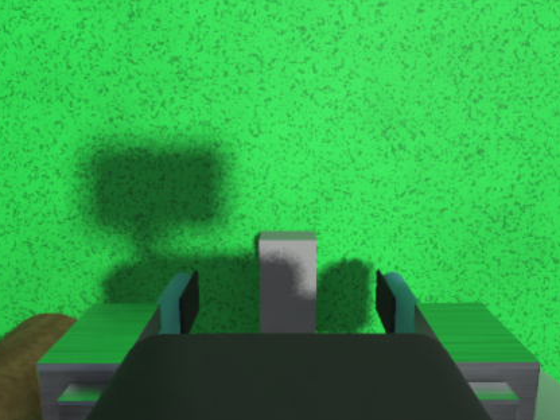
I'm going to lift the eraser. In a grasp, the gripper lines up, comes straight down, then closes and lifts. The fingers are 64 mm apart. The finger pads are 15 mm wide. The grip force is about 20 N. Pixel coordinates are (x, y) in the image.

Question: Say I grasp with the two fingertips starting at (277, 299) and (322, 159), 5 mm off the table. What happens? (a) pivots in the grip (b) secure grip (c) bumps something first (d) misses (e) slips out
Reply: c
